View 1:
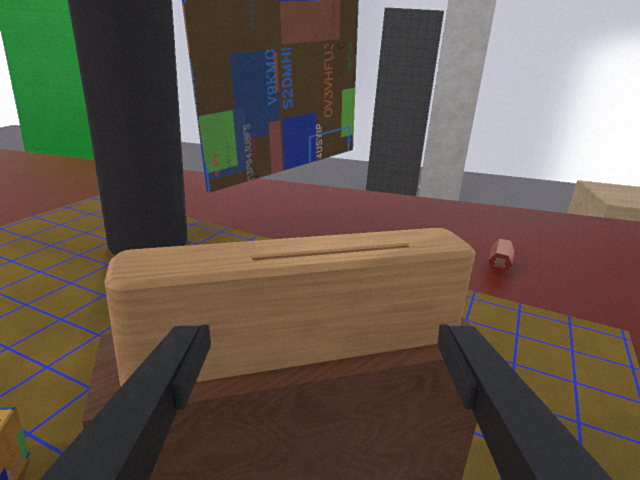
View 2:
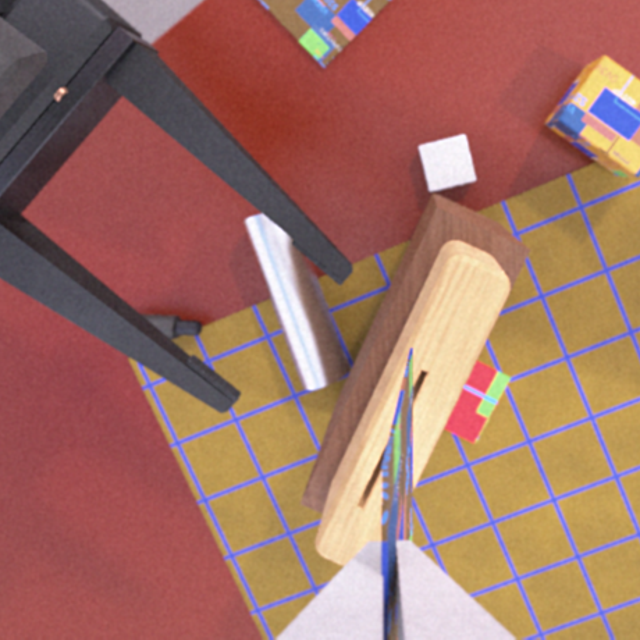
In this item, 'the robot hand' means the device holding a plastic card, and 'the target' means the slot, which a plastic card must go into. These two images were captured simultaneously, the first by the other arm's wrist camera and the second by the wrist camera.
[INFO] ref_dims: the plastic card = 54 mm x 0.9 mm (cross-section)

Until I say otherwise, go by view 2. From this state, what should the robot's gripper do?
Swing the plastic card's back end 2° right and 6° away from the camera, pivoting on its tip. Turn it 25° clockwise, as seen from its back end. Move the plastic card 6.3 mm left and 15.9 mm away from the camera. Then guide it straight in.
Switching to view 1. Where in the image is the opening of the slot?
[335, 251]
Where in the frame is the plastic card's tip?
[288, 168]
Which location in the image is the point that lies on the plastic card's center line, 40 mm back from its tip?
[283, 20]
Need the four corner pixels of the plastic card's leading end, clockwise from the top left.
[211, 191], [348, 150], [350, 151], [213, 192]
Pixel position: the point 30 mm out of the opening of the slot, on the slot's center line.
[343, 163]
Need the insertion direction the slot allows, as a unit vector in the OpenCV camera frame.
[-0.06, 0.92, 0.40]
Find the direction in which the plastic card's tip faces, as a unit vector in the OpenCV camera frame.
[0.00, 0.88, 0.48]
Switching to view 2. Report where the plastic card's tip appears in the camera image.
[411, 437]
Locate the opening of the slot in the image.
[391, 441]
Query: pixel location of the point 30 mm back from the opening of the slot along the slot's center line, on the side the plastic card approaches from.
[386, 488]
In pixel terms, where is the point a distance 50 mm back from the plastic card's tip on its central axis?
[400, 522]
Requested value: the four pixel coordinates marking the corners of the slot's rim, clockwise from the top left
[421, 370], [427, 373], [362, 509], [356, 506]
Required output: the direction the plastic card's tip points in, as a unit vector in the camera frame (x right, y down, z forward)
[0.07, 0.00, 1.00]
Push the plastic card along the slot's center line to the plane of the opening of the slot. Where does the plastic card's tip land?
[413, 399]
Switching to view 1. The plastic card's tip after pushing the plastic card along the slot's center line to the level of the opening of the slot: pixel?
[285, 254]
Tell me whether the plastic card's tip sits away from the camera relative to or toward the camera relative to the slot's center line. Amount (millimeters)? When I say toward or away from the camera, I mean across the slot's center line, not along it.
Toward, 4.7 mm
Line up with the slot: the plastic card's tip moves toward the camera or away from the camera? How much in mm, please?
Away, 4.7 mm
